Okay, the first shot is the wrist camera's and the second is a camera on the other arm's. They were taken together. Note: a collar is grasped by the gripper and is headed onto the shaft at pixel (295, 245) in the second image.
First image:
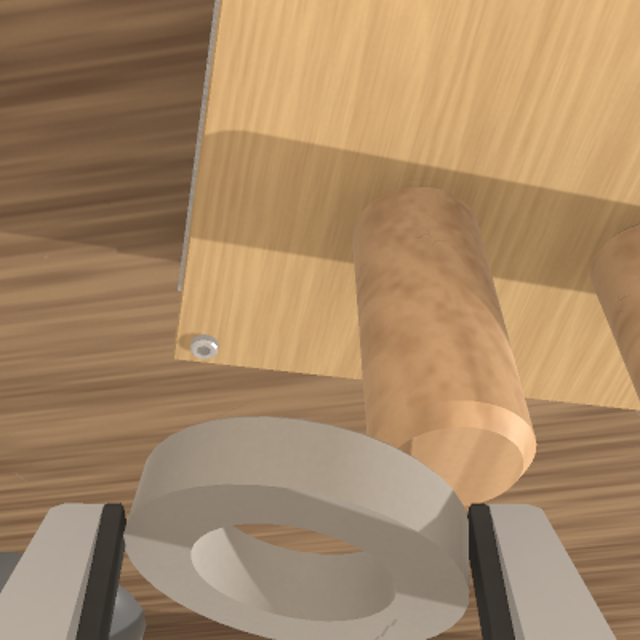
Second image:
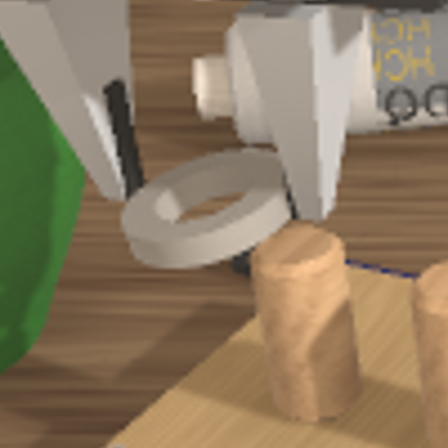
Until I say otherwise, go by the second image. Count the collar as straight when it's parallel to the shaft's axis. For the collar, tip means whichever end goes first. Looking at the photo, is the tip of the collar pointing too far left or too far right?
It's pointing too far right.

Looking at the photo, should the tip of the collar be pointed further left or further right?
It should be pointed further left.

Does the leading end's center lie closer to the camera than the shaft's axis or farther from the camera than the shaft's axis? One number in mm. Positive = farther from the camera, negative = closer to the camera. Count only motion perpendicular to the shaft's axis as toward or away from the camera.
9.0

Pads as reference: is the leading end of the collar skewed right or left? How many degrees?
Unclear from this view: somewhere between 16° left and 20° right. I'd look again from closer, or from another side.

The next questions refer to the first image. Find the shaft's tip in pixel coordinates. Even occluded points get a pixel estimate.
(454, 469)

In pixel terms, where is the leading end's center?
(302, 507)

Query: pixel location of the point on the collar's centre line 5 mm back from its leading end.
(295, 553)

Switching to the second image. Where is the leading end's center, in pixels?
(216, 220)

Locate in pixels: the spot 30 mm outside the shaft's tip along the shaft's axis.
(276, 121)

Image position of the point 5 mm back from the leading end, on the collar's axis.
(208, 201)

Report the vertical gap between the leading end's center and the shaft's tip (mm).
4.4

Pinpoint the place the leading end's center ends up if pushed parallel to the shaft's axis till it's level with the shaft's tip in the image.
(219, 238)

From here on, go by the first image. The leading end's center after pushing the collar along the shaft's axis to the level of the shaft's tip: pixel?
(302, 470)

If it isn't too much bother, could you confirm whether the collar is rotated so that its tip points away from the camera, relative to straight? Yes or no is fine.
No

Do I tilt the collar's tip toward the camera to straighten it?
No.
